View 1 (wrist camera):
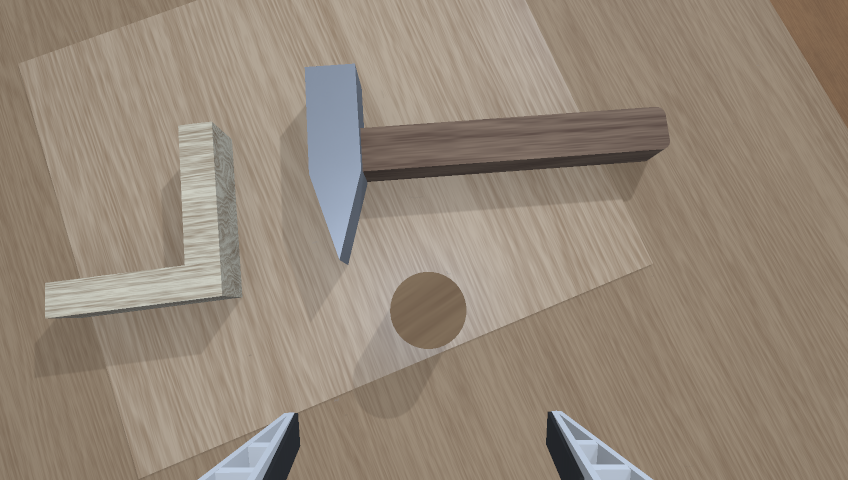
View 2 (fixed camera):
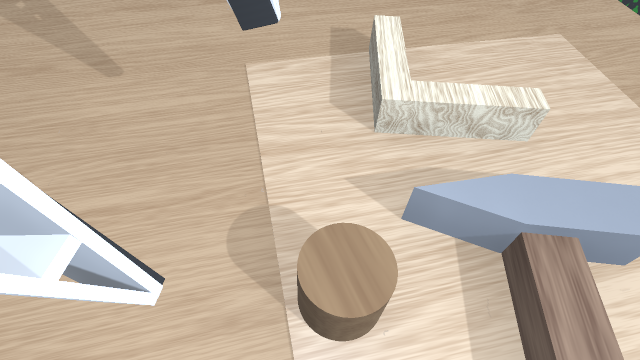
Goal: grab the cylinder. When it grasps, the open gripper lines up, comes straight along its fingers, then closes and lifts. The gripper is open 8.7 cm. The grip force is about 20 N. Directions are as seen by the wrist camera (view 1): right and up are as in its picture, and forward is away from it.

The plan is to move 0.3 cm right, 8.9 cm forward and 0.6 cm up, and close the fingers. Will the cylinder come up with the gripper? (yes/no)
no

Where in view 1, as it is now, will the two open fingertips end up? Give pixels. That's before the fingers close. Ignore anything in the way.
[349, 349] and [507, 348]

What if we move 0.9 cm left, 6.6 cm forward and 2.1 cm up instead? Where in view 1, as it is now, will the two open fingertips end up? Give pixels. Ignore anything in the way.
[318, 331] and [493, 330]

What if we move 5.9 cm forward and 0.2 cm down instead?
[333, 382] and [513, 380]

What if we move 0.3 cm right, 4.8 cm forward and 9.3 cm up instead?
[334, 181] and [524, 180]

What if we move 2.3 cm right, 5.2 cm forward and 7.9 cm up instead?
[379, 212] and [565, 211]

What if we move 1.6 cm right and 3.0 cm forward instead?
[357, 399] and [565, 397]

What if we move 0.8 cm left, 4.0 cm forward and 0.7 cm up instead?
[305, 375] and [503, 374]
